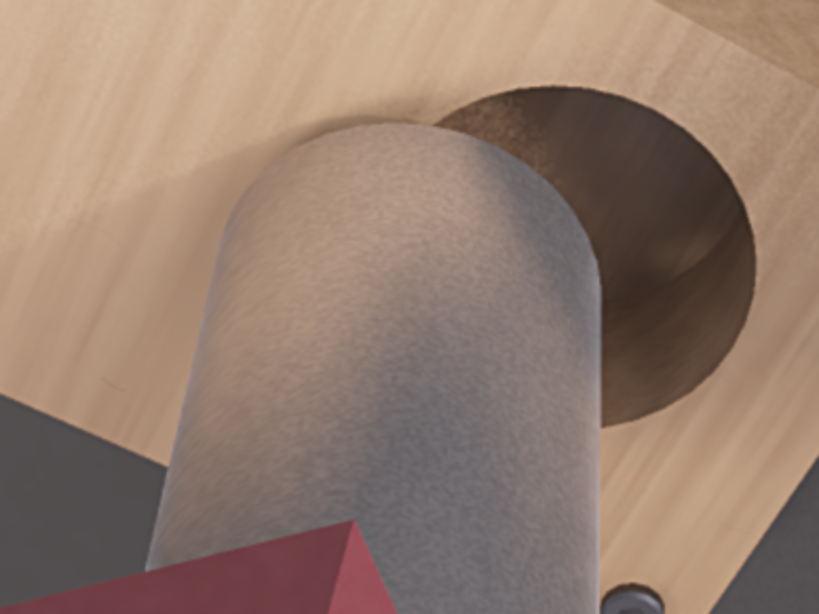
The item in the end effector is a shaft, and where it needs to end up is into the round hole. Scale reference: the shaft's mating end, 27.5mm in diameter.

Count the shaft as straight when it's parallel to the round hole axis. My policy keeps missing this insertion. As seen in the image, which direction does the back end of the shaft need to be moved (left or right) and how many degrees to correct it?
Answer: Left, 3 degrees
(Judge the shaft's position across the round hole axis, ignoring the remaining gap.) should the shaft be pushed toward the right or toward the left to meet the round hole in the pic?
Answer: toward the right
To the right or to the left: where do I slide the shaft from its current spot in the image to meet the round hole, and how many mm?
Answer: To the right, 10.6 mm
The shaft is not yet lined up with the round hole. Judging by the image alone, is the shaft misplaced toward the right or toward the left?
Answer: Toward the left
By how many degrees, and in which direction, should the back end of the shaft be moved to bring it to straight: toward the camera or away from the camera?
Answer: 3°, toward the camera
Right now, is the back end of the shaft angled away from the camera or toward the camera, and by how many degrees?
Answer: Away from the camera, 3 degrees
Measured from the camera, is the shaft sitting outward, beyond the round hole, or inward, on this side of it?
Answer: Outward
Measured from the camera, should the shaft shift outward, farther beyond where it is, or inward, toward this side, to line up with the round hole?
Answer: Inward
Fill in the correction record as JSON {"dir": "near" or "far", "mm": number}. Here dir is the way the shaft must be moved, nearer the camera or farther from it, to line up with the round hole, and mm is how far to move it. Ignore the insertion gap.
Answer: {"dir": "near", "mm": 3.3}
